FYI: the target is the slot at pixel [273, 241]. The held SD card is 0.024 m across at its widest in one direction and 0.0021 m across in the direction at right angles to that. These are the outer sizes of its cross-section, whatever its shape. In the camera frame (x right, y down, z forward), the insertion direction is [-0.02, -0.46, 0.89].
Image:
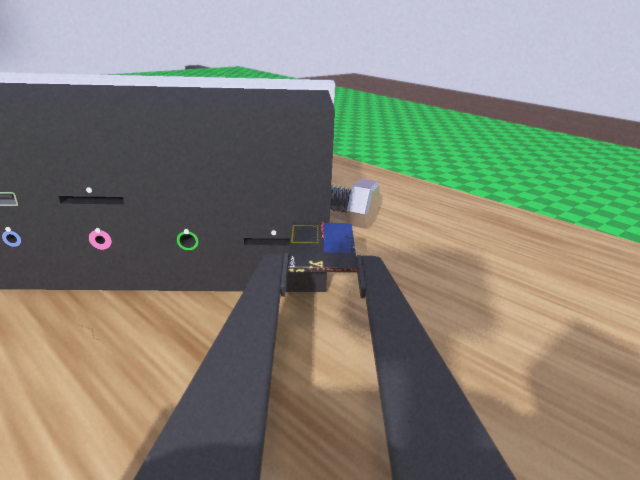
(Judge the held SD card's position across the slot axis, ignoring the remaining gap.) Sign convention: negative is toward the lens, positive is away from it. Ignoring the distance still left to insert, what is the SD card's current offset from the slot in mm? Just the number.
-9.8
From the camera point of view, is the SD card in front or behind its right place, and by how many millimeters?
In front, 9.8 mm
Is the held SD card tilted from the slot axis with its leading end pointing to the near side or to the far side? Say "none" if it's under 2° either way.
Near side
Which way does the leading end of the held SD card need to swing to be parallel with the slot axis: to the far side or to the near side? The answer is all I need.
Far side
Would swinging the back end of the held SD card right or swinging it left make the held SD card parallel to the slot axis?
Right
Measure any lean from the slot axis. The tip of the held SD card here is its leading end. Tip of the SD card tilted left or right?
Right
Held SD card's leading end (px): [321, 224]
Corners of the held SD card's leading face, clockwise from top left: [291, 221], [351, 223], [351, 227], [292, 226]
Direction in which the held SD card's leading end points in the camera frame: [0.01, -0.51, 0.86]
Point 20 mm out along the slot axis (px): [271, 266]
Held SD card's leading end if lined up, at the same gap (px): [273, 245]
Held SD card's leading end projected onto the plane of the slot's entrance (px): [321, 221]
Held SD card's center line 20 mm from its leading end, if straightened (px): [324, 248]
